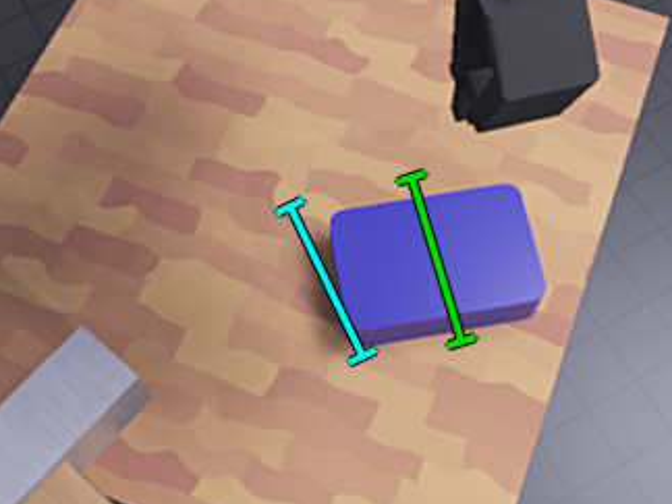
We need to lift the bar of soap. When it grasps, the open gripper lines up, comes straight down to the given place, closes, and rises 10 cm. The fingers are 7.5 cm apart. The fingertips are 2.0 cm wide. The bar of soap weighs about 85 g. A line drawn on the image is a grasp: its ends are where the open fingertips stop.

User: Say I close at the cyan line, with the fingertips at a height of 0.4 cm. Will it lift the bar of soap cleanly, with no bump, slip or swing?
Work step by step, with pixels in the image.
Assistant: Open fingertips: (290, 206) and (362, 356)
Way in: clear.
The fingers overlap it by 2.0 cm from their tips.
They meet a corner or a slope.
That's too steep for friction to hold.
Answer: No
